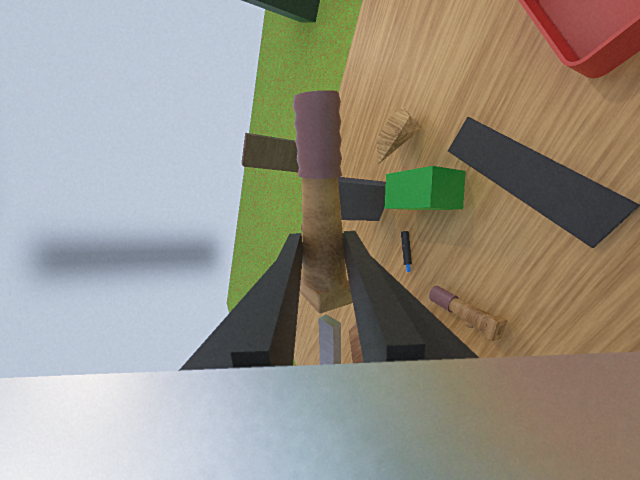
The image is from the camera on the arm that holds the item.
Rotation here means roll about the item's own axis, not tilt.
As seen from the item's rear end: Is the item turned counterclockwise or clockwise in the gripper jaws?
Counterclockwise
